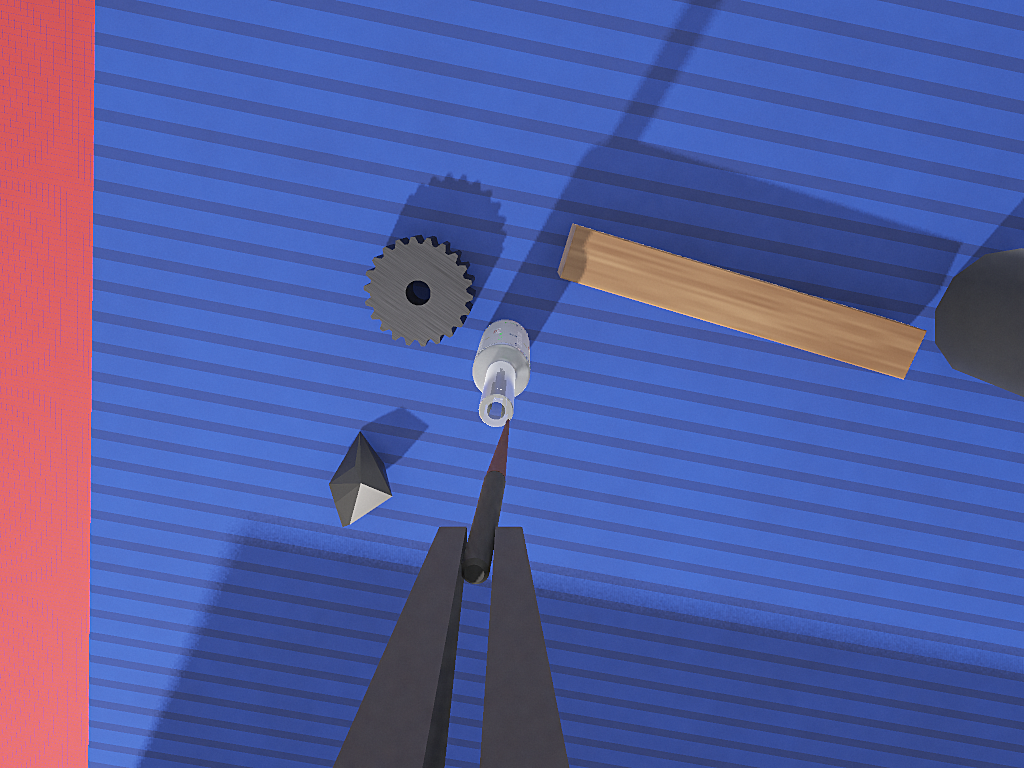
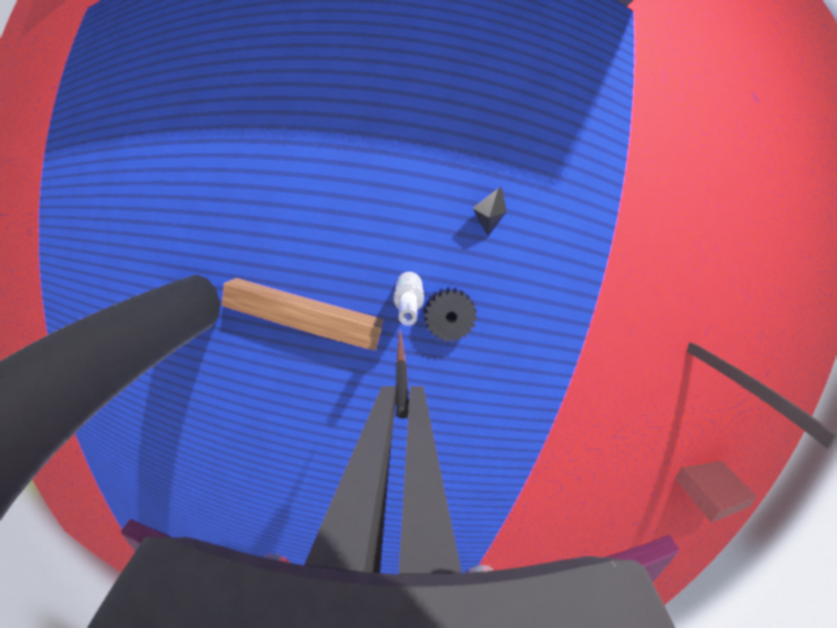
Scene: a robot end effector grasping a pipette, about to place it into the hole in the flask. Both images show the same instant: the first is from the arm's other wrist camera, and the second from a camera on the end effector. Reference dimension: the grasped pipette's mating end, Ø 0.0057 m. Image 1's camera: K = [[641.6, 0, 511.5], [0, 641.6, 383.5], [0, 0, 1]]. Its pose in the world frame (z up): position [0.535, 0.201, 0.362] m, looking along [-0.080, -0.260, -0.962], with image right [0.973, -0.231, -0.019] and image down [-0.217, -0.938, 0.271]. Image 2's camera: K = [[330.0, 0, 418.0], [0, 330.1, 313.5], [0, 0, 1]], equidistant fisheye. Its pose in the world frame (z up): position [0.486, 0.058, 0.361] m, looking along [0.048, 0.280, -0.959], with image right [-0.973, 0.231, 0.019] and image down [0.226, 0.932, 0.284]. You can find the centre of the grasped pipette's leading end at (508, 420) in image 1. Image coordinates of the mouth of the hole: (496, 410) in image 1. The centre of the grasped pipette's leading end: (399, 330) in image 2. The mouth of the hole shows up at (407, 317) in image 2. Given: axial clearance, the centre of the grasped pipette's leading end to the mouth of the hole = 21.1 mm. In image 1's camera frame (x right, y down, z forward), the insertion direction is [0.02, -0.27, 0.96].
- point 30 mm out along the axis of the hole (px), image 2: (407, 330)
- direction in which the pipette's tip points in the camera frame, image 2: [-0.06, -0.30, 0.95]
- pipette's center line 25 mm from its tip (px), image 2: (400, 344)
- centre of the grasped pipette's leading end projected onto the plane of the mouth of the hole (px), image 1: (509, 402)
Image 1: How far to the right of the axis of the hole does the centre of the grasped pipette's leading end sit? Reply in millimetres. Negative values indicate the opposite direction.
5
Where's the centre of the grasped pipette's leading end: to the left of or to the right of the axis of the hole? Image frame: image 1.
right
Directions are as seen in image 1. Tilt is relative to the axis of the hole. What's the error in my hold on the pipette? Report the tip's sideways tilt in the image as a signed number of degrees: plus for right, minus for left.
2.6°
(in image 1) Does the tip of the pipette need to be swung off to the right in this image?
No.
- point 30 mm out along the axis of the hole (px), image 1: (492, 438)
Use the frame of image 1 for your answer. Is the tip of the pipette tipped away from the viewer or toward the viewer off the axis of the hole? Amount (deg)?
0.6° away
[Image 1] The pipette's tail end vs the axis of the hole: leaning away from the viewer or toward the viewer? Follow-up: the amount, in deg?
0.6° toward
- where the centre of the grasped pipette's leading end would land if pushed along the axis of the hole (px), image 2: (400, 321)
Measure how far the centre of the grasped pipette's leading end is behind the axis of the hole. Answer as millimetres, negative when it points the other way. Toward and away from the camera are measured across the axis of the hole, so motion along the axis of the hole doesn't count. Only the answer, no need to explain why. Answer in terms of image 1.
-4
